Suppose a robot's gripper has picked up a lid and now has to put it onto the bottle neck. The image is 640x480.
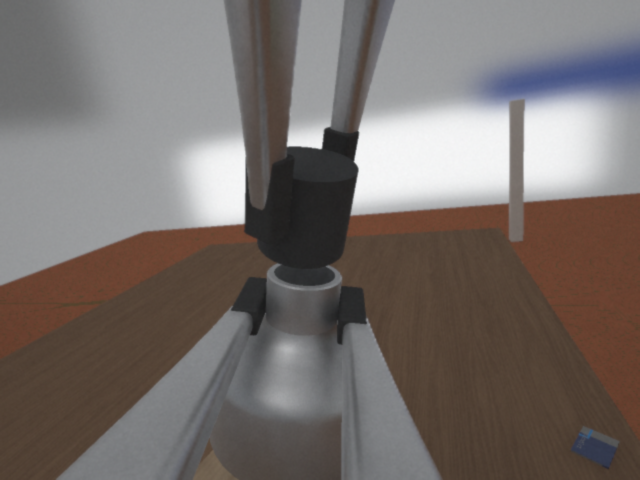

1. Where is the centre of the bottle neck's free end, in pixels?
[304, 273]
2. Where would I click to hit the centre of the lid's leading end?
[301, 243]
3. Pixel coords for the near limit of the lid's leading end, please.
[298, 269]
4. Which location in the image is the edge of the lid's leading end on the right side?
[343, 247]
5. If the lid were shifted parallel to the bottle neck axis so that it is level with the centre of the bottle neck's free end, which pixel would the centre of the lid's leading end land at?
[299, 272]
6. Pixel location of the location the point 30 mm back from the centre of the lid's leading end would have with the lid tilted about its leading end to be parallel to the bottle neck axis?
[306, 161]
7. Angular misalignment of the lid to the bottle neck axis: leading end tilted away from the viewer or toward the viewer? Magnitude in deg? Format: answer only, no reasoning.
Away, 14°
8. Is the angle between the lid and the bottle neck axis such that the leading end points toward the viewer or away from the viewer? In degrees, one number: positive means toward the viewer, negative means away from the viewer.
-14
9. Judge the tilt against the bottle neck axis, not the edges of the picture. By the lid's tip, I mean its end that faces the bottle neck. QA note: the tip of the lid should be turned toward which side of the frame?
Right
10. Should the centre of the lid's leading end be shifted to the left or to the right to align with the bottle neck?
Right
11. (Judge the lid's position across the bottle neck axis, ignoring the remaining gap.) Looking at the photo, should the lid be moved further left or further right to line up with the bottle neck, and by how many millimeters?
Further right, 2 mm
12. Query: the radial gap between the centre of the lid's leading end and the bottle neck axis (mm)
2 mm
